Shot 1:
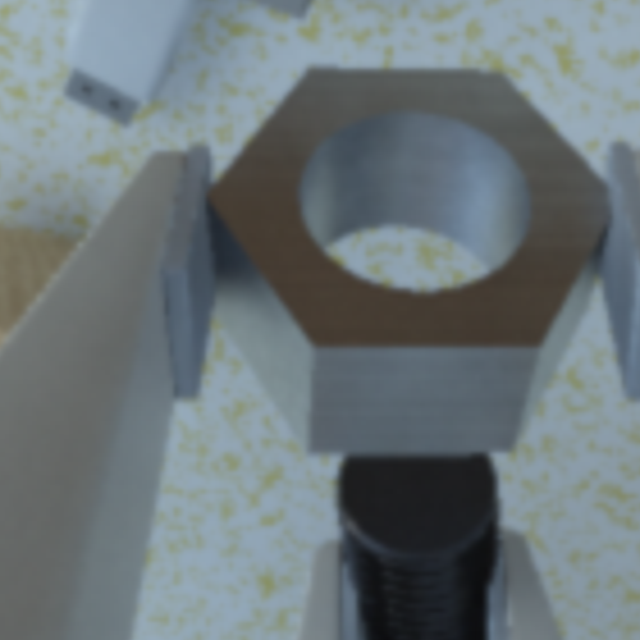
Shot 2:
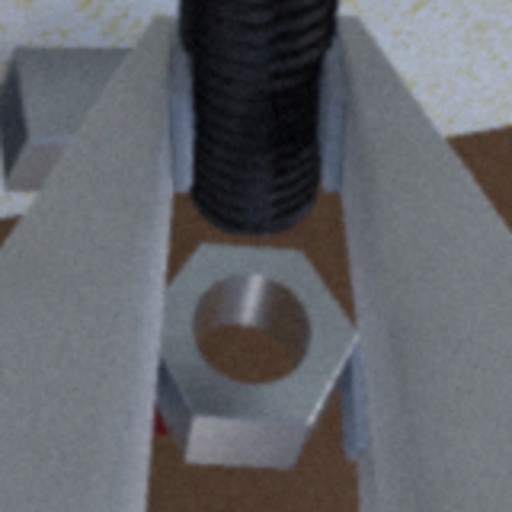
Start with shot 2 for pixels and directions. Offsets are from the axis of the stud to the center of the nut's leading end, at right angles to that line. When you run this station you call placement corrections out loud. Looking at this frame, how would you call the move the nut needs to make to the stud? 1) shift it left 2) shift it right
1

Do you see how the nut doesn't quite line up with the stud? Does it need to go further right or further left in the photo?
It needs to go further left.

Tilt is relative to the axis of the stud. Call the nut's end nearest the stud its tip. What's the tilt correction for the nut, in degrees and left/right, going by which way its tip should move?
6° left

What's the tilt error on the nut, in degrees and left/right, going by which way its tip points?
6° right

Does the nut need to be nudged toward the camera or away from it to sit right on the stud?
Away from it

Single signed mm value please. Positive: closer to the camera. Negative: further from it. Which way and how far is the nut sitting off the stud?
3
